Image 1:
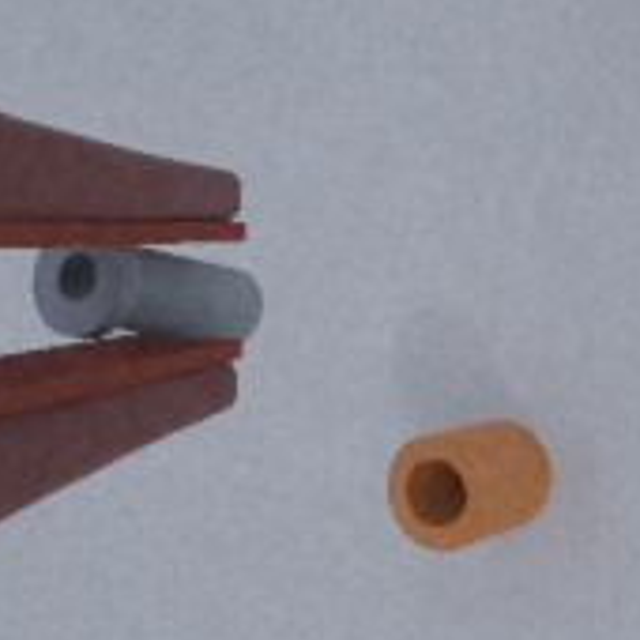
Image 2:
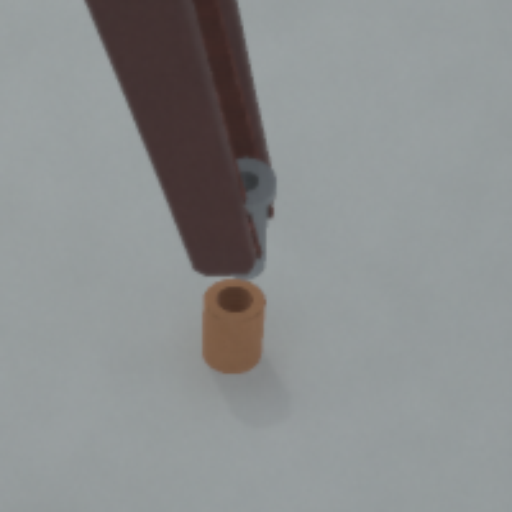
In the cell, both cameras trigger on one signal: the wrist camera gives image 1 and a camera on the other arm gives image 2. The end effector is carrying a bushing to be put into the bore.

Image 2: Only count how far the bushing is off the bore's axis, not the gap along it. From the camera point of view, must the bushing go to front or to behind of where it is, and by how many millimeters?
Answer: To behind, 20 mm
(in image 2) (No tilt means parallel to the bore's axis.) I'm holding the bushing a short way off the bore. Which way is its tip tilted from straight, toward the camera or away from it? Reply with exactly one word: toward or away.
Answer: away
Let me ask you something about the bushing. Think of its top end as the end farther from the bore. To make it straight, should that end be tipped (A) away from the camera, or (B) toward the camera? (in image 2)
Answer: A
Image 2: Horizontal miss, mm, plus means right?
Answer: 1 mm
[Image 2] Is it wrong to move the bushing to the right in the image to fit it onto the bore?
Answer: Yes
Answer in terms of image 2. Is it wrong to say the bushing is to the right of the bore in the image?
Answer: No
